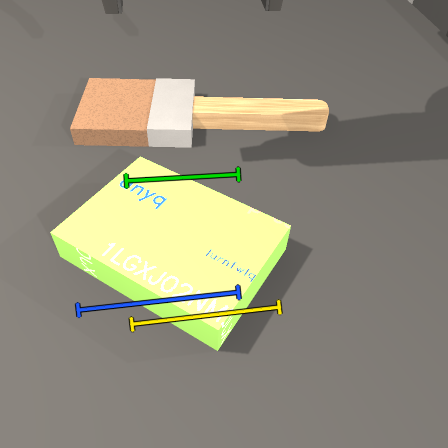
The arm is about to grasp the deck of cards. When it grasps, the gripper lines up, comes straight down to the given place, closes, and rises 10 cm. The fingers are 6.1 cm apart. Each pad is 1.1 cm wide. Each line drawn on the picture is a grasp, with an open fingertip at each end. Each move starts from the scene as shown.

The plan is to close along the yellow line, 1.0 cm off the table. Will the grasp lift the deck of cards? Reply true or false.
false

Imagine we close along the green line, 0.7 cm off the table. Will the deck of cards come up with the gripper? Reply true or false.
false
